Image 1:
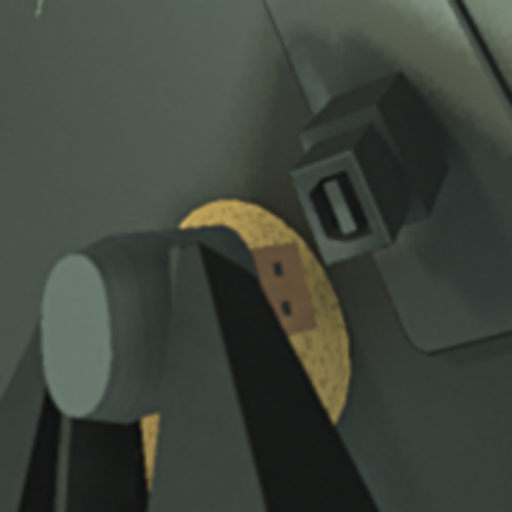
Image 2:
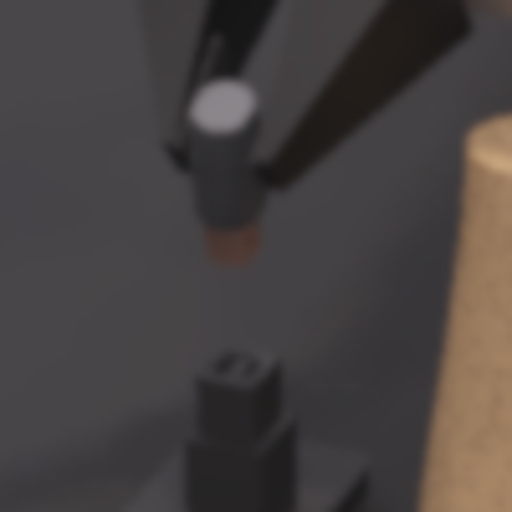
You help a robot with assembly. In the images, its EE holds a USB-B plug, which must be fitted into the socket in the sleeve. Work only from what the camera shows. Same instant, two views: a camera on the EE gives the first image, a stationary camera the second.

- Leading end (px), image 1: [285, 290]
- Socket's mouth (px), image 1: [338, 208]
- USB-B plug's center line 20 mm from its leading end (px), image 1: [182, 310]
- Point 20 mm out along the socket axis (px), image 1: [294, 277]
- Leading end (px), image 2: [235, 250]
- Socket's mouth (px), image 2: [238, 364]
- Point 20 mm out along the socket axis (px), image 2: [235, 266]
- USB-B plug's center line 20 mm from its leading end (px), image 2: [229, 172]
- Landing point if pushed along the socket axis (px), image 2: [238, 365]
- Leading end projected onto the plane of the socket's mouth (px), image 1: [337, 208]
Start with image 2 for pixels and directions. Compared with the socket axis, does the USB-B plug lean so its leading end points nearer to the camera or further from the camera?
Further
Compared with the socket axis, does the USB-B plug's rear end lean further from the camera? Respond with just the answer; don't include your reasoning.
No
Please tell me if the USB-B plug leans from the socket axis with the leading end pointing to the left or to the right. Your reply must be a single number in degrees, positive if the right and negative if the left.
2
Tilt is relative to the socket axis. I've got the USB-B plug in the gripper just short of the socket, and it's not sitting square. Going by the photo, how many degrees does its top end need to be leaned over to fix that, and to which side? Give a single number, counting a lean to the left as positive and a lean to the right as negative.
-2°
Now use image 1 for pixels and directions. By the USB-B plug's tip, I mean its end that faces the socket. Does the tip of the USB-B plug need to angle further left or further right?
Further left
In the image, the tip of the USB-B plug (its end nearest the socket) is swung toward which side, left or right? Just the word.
right
